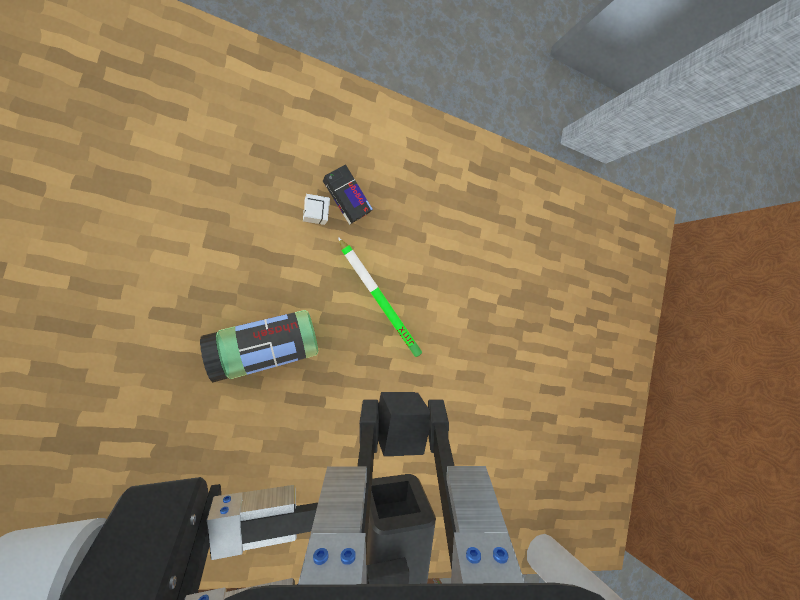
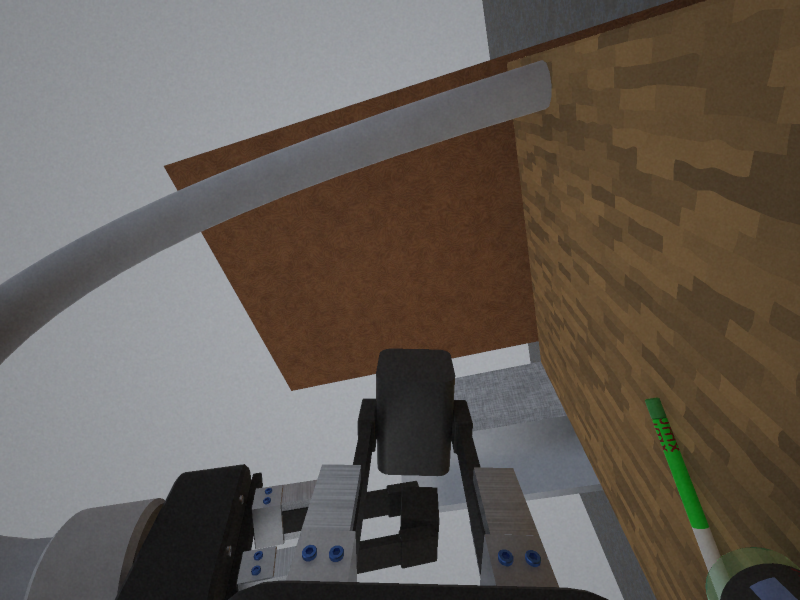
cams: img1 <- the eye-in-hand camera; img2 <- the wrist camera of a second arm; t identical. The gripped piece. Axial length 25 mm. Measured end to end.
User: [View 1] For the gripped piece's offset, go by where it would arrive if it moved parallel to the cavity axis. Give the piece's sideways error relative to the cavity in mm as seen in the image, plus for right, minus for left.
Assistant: -1.2 mm
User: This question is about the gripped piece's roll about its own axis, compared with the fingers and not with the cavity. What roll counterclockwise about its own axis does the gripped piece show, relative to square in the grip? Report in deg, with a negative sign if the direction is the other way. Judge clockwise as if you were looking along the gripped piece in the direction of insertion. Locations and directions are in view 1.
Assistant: 15.7
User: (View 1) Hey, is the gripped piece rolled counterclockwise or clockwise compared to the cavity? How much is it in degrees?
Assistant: 0.6° counterclockwise
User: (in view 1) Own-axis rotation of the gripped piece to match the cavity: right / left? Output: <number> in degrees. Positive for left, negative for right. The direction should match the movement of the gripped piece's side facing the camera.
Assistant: 0.6
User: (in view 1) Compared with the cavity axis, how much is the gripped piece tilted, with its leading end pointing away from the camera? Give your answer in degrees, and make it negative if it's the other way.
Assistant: -1.6
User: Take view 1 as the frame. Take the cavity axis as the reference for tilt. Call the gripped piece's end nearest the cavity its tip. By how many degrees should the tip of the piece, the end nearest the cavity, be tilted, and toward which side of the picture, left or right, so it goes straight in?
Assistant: 4.6° to the right
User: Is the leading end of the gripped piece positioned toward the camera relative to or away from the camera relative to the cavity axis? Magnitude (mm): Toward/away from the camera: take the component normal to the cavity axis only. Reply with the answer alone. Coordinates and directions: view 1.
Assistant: 3.3 mm away
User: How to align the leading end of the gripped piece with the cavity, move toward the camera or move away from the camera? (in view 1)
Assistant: toward
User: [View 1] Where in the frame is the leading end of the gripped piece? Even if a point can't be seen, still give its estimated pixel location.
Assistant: (398, 443)
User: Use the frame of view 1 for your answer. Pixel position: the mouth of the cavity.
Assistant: (394, 498)
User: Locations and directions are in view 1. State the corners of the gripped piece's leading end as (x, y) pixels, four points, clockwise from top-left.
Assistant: (375, 431), (410, 430), (422, 454), (384, 456)
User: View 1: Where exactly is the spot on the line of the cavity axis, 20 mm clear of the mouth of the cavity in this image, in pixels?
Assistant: (397, 468)
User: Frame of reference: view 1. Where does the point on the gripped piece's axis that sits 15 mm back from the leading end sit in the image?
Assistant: (402, 419)
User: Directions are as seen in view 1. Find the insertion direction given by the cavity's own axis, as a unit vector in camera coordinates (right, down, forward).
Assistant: [-0.09, 0.96, 0.26]
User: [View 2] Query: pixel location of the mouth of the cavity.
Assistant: (415, 455)
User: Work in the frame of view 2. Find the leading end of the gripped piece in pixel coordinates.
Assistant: (419, 502)
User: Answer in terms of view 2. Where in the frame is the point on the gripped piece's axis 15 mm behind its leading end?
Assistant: (419, 519)
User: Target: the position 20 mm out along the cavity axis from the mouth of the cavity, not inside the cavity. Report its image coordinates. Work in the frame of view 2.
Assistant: (414, 483)
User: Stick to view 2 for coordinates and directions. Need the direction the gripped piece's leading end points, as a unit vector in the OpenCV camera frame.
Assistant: [0.00, -0.92, -0.39]
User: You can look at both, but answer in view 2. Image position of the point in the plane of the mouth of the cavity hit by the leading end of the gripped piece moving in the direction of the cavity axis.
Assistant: (421, 455)
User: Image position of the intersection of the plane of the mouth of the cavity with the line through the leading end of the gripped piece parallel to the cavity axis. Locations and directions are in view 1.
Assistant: (393, 493)
